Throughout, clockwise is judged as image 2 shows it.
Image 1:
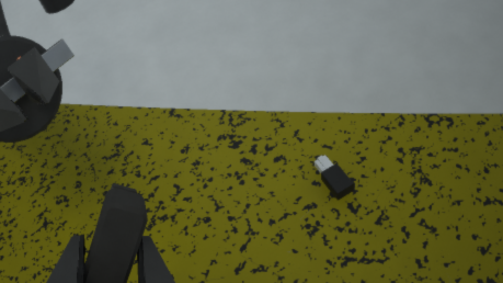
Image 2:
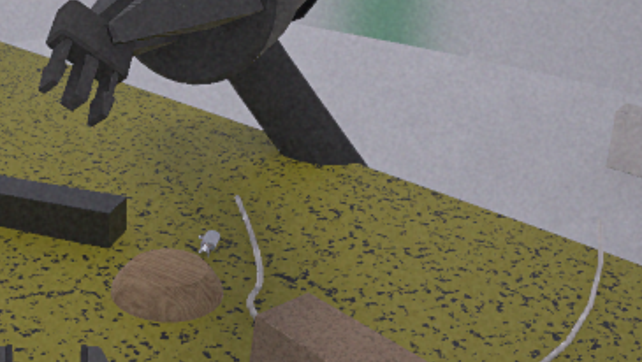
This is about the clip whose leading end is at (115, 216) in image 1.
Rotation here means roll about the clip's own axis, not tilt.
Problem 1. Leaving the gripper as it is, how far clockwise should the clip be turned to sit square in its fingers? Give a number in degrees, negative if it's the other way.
+15.6
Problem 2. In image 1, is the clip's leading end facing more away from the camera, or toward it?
away
